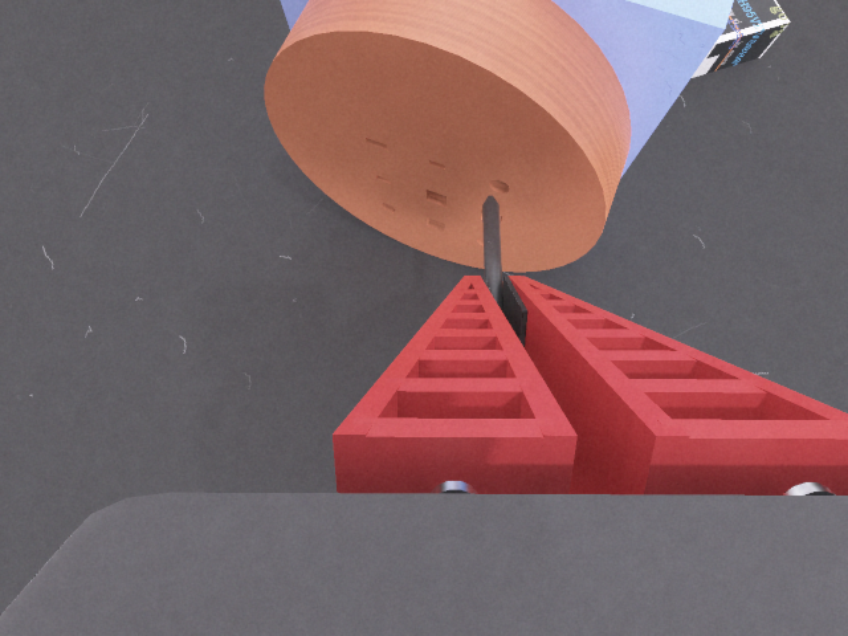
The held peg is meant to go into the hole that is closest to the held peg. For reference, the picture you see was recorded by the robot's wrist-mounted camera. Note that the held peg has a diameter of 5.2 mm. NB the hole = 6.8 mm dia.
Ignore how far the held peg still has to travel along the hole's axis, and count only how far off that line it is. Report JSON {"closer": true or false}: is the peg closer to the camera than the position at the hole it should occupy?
{"closer": true}
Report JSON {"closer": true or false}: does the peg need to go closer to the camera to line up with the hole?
{"closer": false}
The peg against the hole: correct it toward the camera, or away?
away
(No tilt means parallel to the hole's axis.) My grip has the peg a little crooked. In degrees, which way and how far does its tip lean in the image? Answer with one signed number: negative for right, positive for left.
22°
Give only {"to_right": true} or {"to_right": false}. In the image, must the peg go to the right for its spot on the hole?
{"to_right": true}
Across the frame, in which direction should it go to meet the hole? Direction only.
right
